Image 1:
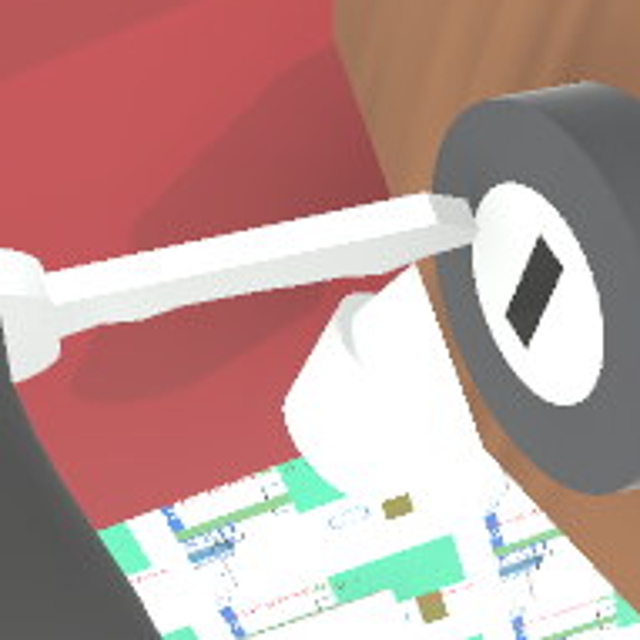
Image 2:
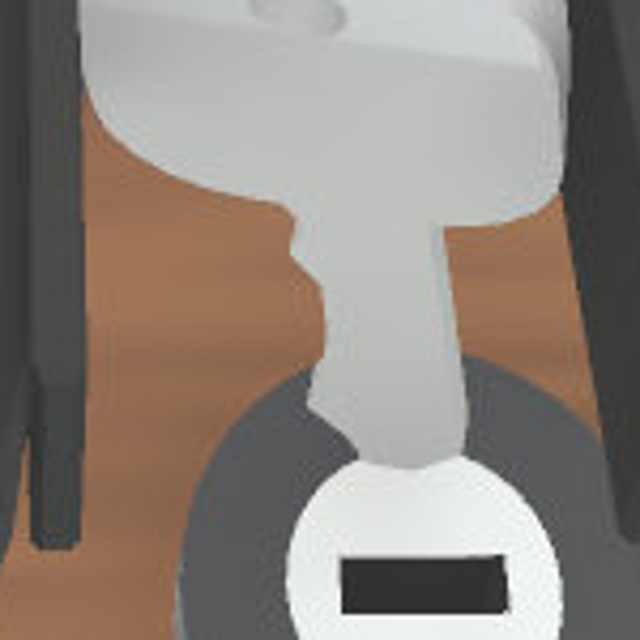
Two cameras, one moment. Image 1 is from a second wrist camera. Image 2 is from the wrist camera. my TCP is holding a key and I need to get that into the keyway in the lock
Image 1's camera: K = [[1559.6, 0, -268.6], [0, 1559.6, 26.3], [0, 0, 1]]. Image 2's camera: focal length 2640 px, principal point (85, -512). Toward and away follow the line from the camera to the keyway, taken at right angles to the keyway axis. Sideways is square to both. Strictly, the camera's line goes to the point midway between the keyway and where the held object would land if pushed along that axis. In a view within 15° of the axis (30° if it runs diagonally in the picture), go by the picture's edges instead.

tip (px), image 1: (469, 221)
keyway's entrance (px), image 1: (533, 292)
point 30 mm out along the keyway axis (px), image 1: (64, 376)
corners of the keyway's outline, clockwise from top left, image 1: (540, 232), (565, 268), (527, 350), (504, 315)
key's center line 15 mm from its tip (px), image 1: (240, 269)
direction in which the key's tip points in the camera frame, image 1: [0.96, -0.23, -0.13]
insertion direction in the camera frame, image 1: [0.99, -0.16, 0.05]
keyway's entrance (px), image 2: (424, 585)
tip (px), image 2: (392, 446)
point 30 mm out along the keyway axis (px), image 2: (511, 360)
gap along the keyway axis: 0 mm
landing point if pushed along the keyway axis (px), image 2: (392, 449)
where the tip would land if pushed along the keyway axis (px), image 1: (475, 219)
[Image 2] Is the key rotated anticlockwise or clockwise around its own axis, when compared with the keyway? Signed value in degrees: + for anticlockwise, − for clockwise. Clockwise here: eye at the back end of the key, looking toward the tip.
-15
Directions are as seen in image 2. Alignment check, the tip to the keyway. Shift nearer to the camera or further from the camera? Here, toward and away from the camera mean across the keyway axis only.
nearer
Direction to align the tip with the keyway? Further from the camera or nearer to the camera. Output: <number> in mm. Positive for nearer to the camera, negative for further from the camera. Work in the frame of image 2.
6
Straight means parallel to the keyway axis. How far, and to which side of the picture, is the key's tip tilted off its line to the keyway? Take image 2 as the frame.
12° to the right
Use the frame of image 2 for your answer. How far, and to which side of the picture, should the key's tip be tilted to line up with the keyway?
12° to the left
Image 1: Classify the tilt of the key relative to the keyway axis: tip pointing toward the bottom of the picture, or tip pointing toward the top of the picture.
up
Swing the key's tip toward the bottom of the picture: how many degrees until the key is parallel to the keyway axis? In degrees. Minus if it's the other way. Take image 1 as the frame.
2
